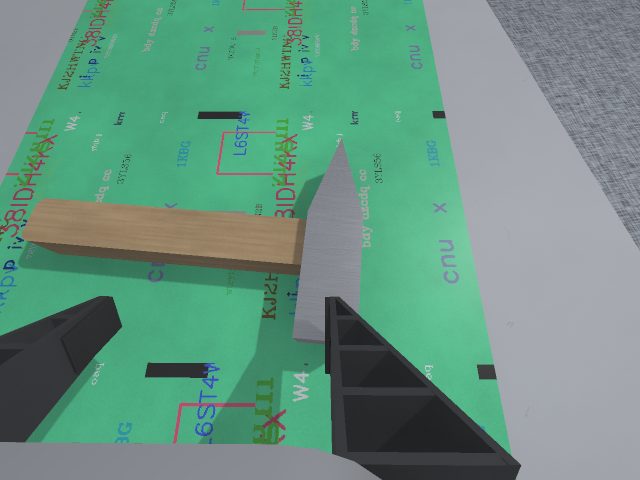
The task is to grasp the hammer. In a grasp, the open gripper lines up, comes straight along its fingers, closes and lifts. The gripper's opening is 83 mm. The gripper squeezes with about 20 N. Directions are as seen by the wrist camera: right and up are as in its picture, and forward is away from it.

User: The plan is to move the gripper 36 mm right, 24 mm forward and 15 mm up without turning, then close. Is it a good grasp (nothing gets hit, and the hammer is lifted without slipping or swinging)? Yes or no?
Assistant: Yes

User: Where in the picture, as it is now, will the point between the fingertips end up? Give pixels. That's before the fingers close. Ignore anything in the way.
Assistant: (312, 268)

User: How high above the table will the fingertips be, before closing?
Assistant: 22 mm
